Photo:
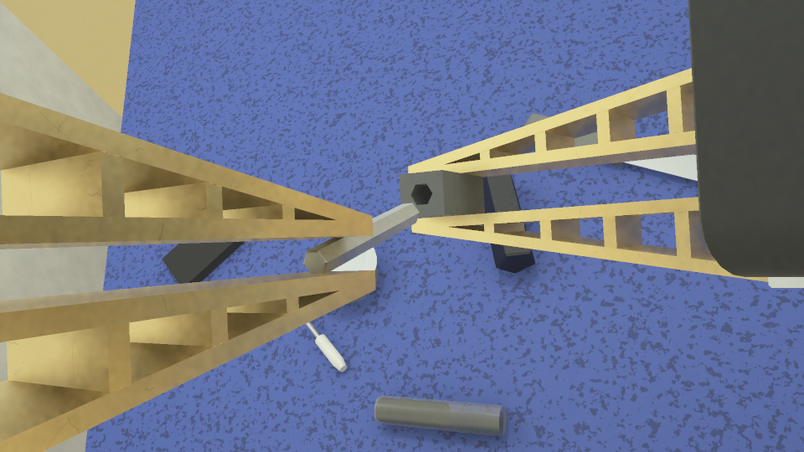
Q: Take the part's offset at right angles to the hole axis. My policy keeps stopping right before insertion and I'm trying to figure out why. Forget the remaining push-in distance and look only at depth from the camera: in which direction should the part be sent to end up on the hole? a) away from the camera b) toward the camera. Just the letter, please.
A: a
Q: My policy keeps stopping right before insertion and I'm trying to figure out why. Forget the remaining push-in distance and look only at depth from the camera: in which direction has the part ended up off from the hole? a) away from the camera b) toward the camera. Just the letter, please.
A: b
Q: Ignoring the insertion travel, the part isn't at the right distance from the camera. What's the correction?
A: Move it farther from the camera.
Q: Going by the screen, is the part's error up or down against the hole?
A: The error is down on the screen.
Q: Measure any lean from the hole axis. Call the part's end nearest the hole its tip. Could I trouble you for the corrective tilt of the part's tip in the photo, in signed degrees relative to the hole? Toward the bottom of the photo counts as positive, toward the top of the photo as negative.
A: +14°
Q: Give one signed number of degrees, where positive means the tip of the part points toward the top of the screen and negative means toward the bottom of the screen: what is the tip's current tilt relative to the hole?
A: 14
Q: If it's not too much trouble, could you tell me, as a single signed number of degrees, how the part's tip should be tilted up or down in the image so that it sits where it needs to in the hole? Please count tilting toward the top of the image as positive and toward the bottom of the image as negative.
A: -14°
